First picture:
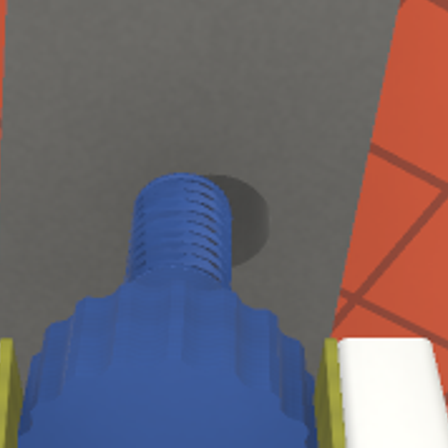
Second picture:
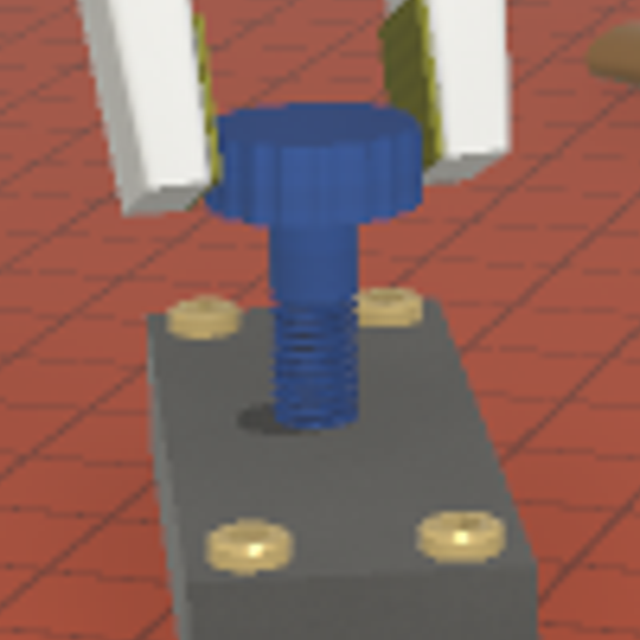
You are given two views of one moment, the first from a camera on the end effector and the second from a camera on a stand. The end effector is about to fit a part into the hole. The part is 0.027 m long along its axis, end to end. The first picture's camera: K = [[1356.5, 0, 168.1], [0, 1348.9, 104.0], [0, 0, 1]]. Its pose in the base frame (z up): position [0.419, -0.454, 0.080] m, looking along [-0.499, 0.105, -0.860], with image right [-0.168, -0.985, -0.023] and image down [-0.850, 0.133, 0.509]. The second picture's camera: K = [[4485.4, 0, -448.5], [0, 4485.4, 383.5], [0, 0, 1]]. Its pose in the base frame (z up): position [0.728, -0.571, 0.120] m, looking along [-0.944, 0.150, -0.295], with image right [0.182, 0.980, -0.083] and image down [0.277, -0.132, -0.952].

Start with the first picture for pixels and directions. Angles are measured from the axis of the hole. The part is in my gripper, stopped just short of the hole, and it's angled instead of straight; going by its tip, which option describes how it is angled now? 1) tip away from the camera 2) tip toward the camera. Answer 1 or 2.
2
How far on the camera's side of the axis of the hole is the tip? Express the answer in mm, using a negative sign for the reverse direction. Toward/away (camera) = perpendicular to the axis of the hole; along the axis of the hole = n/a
1
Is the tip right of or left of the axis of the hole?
left
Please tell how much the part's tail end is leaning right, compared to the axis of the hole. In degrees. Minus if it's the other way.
-1
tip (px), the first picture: [182, 210]
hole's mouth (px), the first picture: [212, 223]
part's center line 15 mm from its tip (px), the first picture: [174, 338]
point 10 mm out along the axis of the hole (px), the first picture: [213, 301]
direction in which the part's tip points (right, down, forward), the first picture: [0.05, -0.54, 0.84]
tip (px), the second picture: [316, 417]
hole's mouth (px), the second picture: [286, 418]
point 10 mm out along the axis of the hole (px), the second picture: [282, 313]
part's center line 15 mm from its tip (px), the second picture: [313, 257]
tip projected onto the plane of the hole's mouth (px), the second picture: [316, 420]
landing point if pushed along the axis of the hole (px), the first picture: [182, 208]
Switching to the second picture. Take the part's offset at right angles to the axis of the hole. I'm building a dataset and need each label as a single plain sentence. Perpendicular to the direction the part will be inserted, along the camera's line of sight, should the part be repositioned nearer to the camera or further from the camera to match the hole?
It should be repositioned further from the camera.
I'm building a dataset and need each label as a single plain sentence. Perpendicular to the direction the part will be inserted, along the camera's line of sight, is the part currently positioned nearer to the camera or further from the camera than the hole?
It is positioned nearer to the camera.
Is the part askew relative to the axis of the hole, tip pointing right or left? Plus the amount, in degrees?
1° left
